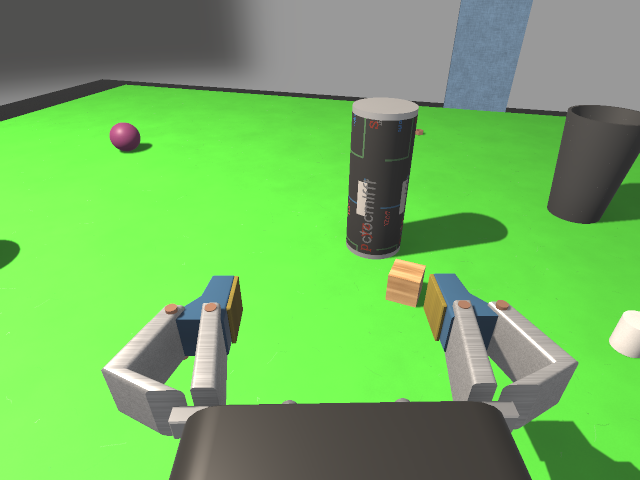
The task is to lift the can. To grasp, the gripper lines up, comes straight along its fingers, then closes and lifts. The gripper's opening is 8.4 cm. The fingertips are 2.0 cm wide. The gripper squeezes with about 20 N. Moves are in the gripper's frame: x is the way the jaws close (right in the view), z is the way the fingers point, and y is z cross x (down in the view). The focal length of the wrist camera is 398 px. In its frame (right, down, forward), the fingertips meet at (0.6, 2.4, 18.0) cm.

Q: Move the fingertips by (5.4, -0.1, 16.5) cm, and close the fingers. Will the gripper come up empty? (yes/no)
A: yes

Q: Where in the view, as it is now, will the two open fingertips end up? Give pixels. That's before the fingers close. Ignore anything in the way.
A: (338, 158) and (442, 157)

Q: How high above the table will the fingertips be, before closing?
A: 9.9 cm

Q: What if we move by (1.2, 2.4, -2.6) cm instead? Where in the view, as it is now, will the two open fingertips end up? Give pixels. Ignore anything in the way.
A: (265, 375) and (460, 372)

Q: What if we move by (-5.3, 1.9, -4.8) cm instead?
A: (85, 418) and (311, 414)

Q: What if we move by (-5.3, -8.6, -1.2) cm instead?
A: (35, 105) and (308, 104)
